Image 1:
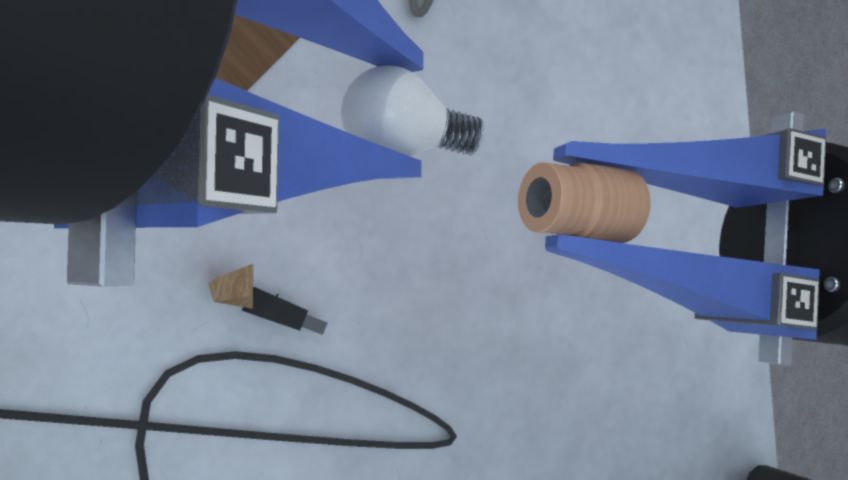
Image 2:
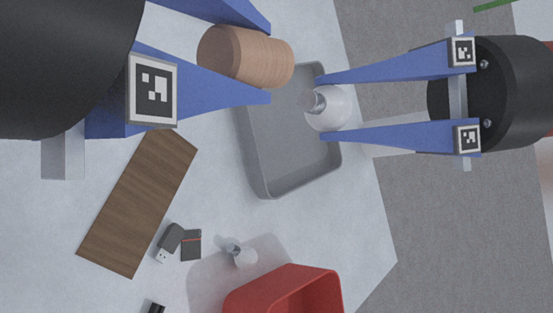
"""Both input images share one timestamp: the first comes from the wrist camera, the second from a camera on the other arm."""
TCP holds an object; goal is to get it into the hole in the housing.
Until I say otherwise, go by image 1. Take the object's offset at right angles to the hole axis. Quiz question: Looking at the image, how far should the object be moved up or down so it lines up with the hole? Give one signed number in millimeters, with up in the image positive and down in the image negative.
-16 mm
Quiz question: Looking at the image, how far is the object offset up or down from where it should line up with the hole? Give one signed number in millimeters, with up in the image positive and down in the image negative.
+16 mm
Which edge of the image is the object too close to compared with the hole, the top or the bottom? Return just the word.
top
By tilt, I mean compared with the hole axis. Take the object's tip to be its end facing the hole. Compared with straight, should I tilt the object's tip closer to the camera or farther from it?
Farther from the camera.
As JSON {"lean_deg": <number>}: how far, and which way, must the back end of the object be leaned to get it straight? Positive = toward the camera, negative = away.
{"lean_deg": 11}
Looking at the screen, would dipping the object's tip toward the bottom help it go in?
No
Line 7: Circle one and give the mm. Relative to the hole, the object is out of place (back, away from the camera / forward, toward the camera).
Back, away from the camera, 4 mm
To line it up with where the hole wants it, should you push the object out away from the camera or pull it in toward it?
Pull in
